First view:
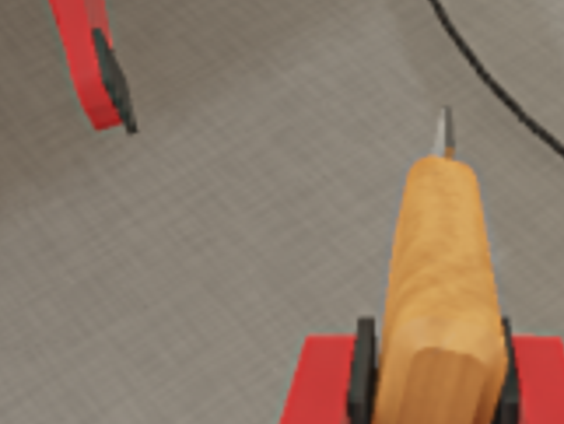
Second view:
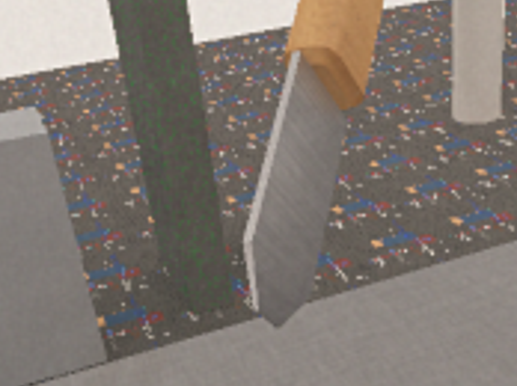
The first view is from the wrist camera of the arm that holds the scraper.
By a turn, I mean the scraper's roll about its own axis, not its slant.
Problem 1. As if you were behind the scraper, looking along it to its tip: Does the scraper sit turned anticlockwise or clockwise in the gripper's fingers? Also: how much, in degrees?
clockwise, 13°
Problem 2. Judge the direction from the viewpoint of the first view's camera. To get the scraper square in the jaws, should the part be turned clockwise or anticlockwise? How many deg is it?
anticlockwise, 13°
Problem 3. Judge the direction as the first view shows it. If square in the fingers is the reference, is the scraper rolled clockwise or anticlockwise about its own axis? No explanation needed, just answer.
clockwise
